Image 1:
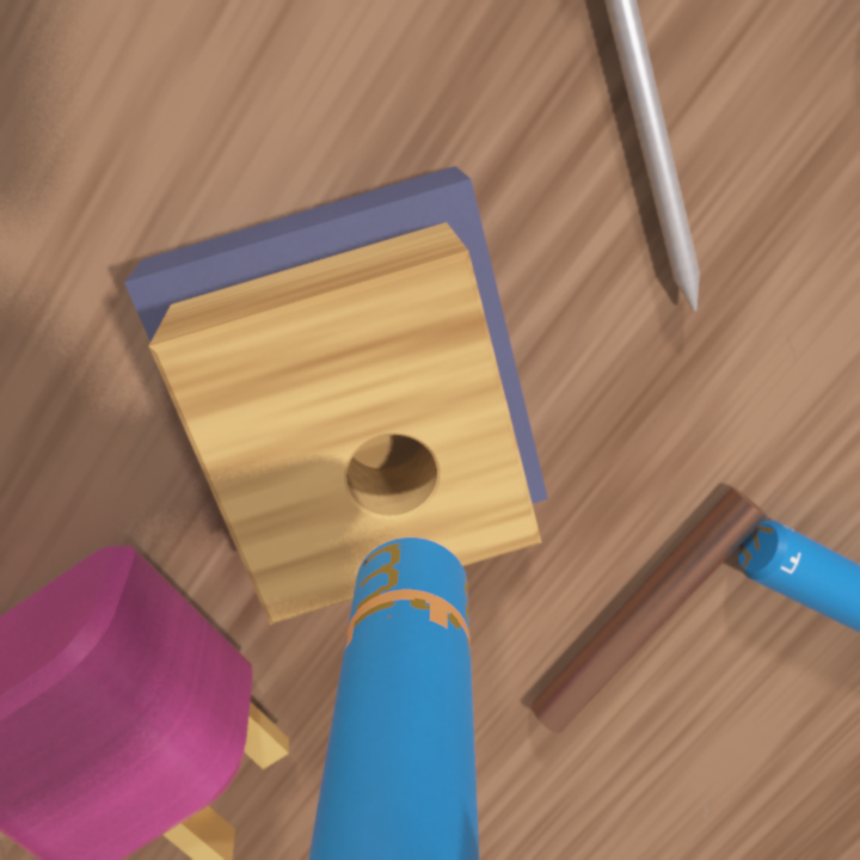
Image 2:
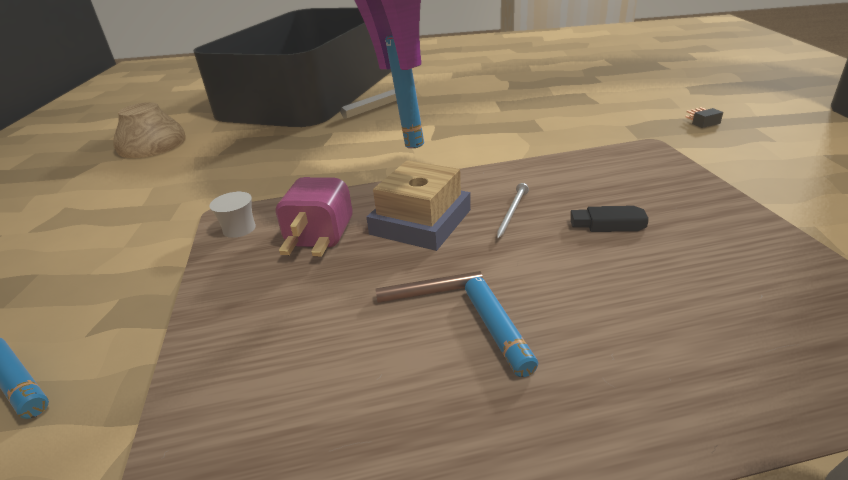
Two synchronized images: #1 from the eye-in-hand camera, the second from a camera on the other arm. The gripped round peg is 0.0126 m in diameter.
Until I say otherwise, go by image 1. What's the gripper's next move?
Tilt the gripped round peg's back end 8° right and 2° away from the camera, pivoting on its leading end. Then push it straight in.
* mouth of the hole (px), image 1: (392, 477)
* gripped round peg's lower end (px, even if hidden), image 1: (412, 580)
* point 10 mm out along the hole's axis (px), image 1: (399, 511)
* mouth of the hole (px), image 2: (418, 181)
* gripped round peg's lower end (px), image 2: (415, 145)
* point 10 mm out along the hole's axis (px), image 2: (417, 168)
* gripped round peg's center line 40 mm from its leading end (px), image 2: (403, 82)
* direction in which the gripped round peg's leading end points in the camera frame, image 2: [0.16, 0.87, 0.46]
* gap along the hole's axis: 26 mm
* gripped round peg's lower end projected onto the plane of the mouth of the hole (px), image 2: (418, 181)
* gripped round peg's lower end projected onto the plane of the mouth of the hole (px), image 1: (392, 477)
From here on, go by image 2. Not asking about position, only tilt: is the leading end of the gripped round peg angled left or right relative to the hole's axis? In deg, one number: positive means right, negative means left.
5
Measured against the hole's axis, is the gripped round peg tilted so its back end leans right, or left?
left
